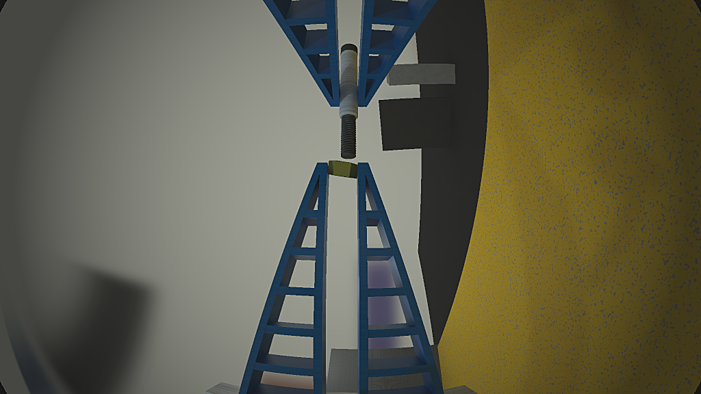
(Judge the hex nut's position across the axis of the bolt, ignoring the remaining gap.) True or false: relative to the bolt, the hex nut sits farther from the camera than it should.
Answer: False
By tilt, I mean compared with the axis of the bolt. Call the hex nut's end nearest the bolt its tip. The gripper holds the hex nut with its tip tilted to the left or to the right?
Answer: The tip is tilted to the right.
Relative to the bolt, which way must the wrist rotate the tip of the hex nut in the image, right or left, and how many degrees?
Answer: Left, 8 degrees
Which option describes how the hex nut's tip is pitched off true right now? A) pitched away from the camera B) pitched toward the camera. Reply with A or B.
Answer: B
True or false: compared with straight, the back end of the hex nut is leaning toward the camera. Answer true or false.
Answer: false
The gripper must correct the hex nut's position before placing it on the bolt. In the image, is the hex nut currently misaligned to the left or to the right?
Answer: To the left
